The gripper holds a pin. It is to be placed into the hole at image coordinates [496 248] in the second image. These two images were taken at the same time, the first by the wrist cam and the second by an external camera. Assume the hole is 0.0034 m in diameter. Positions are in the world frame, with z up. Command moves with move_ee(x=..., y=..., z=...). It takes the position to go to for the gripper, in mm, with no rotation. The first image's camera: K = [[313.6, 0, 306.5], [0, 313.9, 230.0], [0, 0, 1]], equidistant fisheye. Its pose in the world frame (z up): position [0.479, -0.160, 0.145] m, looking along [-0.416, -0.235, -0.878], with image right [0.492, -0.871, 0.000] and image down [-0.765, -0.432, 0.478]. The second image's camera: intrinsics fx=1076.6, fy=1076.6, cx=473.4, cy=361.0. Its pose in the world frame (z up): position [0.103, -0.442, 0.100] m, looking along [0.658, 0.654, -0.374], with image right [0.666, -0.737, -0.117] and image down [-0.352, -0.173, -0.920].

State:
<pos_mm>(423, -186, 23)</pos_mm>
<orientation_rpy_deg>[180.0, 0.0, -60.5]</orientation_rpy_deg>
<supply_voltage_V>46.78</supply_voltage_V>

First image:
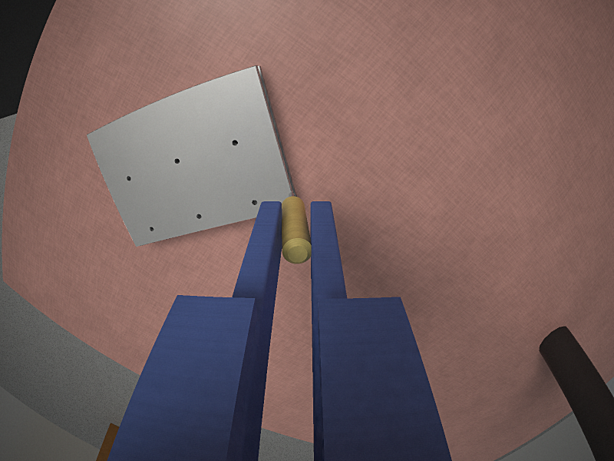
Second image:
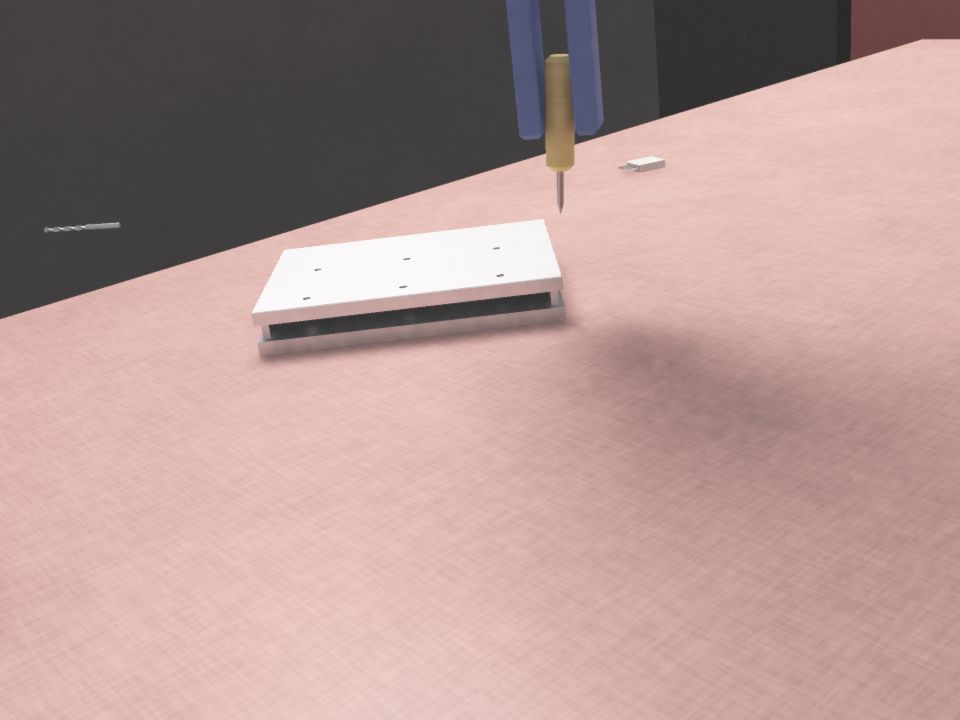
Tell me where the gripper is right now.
(423, -186, 23)
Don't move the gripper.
move_ee(x=423, y=-186, z=23)
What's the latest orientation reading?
[180.0, 0.0, -60.5]
